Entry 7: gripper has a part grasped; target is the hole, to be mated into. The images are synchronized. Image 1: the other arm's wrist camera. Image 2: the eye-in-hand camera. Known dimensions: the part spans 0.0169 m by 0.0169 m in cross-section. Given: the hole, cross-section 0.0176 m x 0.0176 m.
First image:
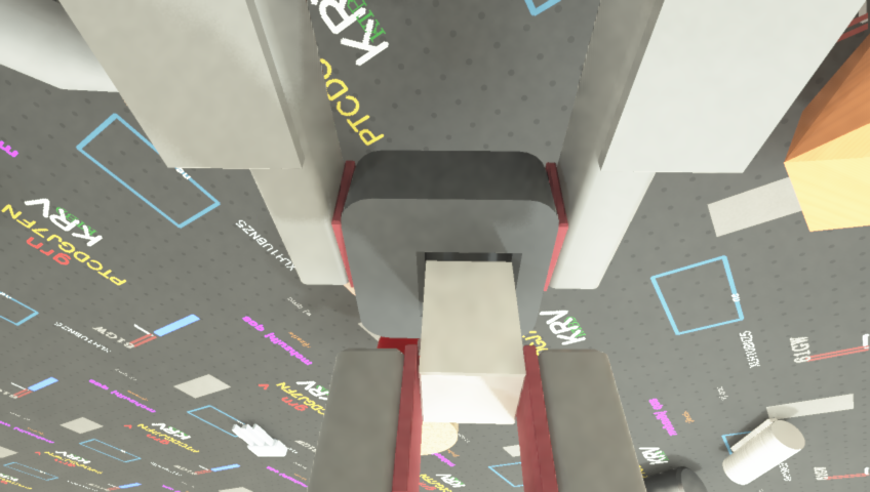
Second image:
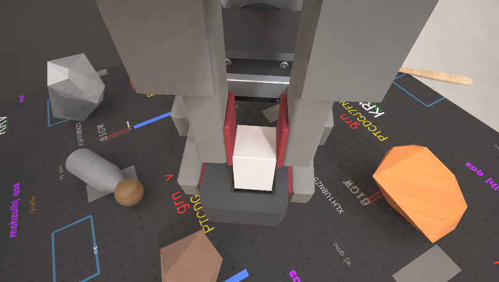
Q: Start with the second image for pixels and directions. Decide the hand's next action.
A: It's lined up and straight, so push it straight in.

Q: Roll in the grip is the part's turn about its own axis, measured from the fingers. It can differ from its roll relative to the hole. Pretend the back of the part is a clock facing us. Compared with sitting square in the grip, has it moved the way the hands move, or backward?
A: It has moved the way the hands move, 2°.

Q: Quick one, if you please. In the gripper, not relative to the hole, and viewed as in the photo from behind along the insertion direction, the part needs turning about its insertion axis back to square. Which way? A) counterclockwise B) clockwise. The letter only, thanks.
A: A
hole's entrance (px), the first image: (466, 287)
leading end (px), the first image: (467, 288)
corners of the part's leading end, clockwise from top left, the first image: (426, 259), (511, 261), (503, 314), (428, 312)
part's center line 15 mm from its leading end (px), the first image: (468, 348)
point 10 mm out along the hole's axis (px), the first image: (467, 326)
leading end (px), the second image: (254, 174)
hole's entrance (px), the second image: (254, 174)
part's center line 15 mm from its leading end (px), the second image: (255, 156)
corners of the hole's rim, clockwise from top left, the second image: (237, 157), (272, 160), (272, 191), (233, 189)
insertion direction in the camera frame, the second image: [-0.01, 0.61, 0.79]
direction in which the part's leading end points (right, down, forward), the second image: [-0.01, 0.61, 0.79]
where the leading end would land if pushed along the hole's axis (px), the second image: (254, 174)
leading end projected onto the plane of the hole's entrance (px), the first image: (467, 287)
